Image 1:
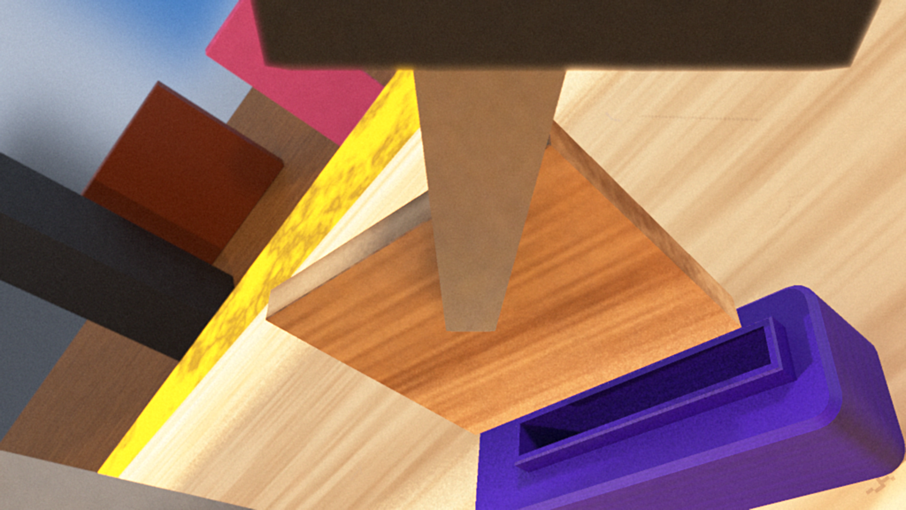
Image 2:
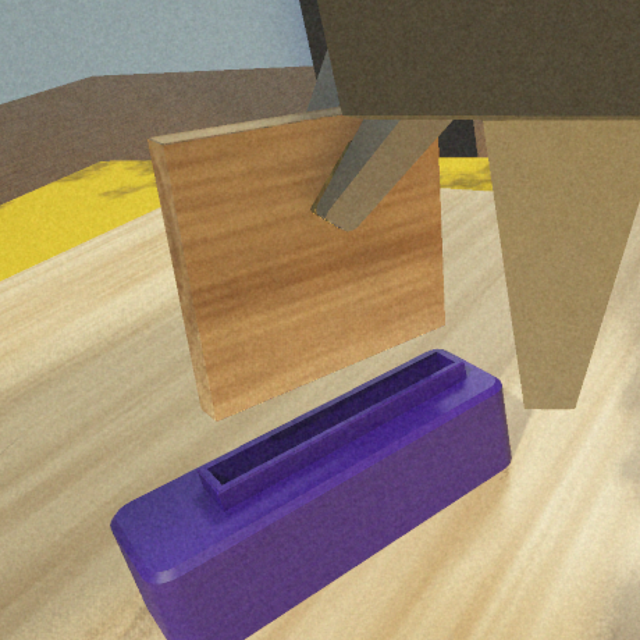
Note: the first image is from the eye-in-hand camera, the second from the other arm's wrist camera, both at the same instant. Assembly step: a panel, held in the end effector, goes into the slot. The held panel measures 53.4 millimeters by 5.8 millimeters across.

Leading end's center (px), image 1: (593, 372)
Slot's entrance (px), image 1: (628, 397)
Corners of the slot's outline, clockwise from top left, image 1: (519, 423), (763, 325), (771, 363), (518, 456)
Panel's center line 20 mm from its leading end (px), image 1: (523, 322)
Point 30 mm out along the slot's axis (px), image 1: (513, 325)
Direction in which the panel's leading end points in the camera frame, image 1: [0.66, 0.48, 0.57]
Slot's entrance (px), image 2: (341, 411)
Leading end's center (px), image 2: (335, 363)
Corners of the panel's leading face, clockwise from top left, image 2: (201, 410), (428, 317), (445, 325), (216, 422)
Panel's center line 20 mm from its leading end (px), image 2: (325, 272)
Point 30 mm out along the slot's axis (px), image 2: (308, 282)
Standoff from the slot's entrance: 11.3 mm
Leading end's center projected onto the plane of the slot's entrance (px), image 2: (346, 409)
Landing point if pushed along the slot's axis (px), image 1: (634, 397)
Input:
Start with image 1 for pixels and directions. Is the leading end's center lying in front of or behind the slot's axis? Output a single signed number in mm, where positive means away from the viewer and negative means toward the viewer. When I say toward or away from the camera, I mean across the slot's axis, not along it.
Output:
-1.1
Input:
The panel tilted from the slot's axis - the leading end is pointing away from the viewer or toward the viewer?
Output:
Away
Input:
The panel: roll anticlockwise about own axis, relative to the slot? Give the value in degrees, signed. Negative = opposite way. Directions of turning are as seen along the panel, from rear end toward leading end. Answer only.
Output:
4
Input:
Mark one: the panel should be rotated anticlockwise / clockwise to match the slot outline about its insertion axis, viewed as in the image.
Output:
clockwise
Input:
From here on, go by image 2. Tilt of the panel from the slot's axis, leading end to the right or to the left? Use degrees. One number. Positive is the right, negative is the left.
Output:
-7
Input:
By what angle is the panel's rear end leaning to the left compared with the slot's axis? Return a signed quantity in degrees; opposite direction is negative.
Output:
-7
